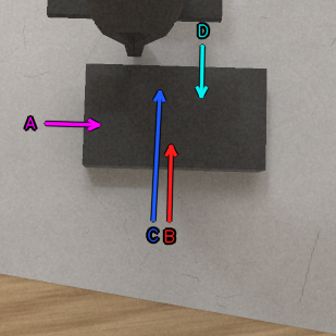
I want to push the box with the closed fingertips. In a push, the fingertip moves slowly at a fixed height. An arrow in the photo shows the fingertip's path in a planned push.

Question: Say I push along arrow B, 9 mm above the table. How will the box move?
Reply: It slides along with almost no turn.

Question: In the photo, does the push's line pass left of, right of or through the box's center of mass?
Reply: Through it

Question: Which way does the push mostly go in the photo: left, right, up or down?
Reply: up
